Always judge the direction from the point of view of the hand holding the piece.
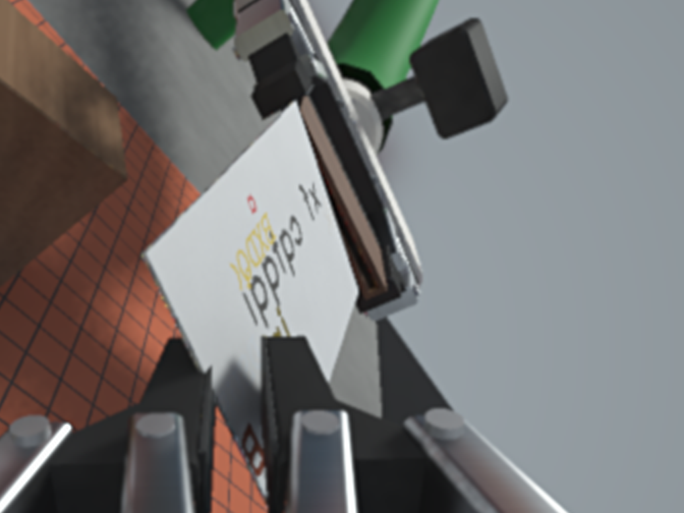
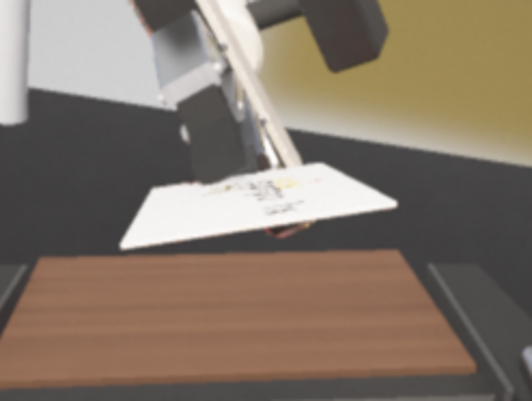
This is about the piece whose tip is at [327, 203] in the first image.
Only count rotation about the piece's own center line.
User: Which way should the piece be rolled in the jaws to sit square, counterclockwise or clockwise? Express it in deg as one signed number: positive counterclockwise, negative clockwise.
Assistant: -22
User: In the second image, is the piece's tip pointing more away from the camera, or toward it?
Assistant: Toward
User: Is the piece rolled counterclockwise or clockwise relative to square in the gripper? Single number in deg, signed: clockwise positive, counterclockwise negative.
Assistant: -22
